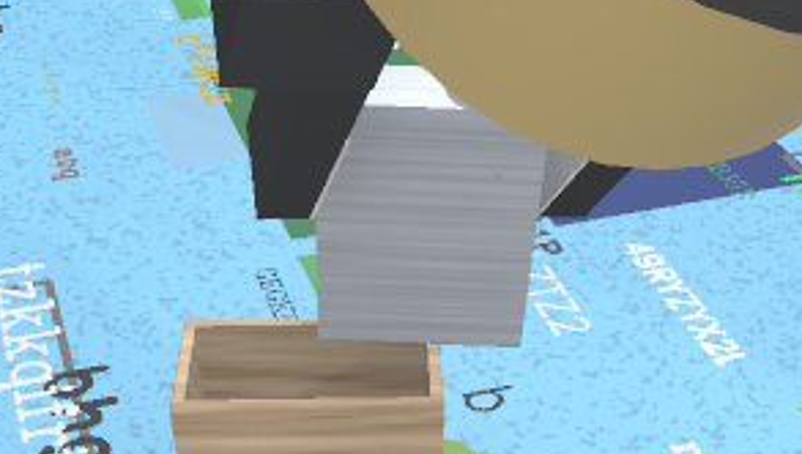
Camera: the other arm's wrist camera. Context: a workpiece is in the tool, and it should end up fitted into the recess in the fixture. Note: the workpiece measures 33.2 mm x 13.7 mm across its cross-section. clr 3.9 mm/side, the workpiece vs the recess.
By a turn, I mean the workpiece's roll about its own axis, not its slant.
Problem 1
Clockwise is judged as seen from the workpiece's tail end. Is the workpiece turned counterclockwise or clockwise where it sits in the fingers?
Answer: Clockwise

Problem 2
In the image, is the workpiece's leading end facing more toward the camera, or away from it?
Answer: Away

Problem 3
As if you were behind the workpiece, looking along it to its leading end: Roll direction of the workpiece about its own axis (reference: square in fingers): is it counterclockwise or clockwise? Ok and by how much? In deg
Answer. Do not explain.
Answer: Clockwise, 15°
